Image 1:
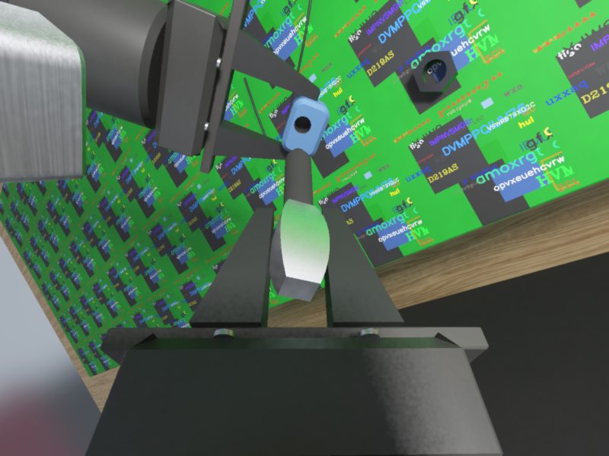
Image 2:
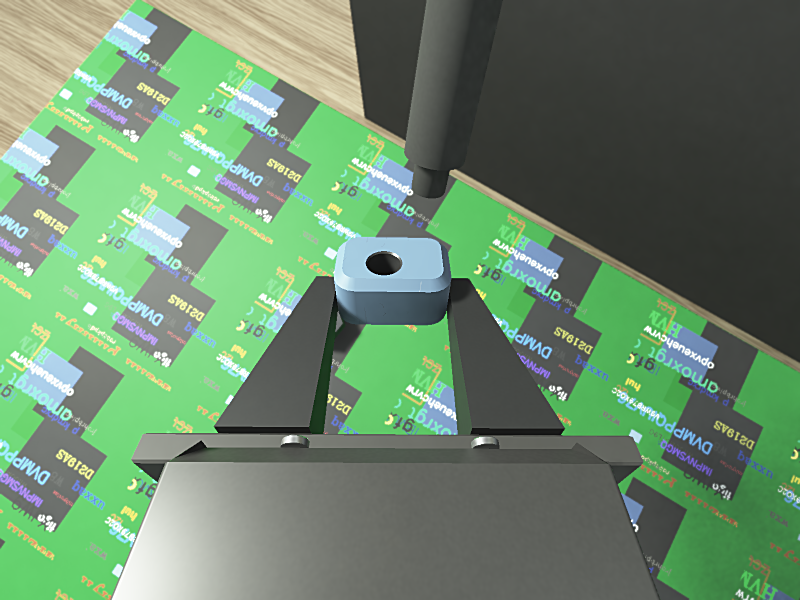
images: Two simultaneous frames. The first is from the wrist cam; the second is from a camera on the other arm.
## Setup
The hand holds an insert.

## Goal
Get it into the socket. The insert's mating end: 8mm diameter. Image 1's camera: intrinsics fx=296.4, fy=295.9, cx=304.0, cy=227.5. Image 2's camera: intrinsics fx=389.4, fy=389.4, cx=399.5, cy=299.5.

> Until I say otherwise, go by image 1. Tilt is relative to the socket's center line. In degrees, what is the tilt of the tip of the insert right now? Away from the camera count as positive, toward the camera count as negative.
-6°

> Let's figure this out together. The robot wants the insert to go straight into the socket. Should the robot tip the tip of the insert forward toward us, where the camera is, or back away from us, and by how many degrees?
Back away from us, 6 degrees.

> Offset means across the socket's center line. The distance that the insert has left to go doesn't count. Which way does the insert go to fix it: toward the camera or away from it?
Toward the camera, 10.0 mm.

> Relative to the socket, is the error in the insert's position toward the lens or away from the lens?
Away from the lens

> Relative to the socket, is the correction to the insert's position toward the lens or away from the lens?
Toward the lens

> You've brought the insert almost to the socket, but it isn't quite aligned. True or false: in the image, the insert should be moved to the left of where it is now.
False

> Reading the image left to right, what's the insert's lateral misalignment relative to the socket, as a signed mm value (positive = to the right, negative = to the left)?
-3.0 mm

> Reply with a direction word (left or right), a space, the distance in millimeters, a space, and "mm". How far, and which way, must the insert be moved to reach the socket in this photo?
right 3.0 mm
